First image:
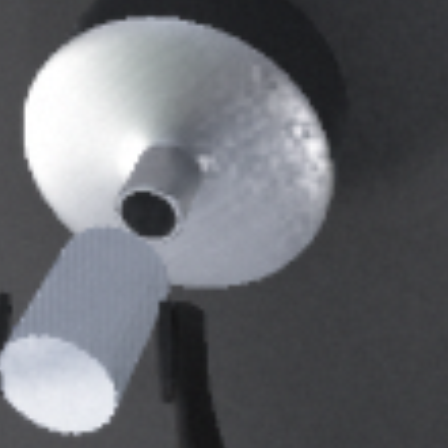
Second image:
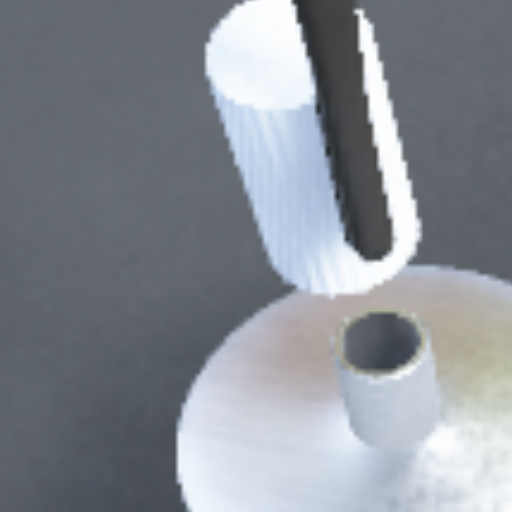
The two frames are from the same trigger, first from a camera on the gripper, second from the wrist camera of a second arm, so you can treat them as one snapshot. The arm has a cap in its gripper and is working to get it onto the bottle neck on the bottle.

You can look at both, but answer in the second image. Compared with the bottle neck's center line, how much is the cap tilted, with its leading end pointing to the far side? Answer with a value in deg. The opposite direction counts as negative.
1

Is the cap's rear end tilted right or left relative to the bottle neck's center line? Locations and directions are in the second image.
left
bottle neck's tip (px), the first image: (148, 215)
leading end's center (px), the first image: (115, 273)
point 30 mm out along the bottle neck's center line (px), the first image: (96, 323)
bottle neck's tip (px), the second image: (380, 342)
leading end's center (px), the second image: (343, 236)
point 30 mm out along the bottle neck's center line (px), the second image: (345, 165)
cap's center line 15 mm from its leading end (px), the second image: (316, 143)
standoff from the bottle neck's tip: 19.6 mm
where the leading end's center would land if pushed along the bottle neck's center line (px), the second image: (366, 347)
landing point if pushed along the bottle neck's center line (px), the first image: (147, 206)

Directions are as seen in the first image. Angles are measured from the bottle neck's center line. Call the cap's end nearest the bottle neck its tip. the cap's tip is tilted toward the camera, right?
no
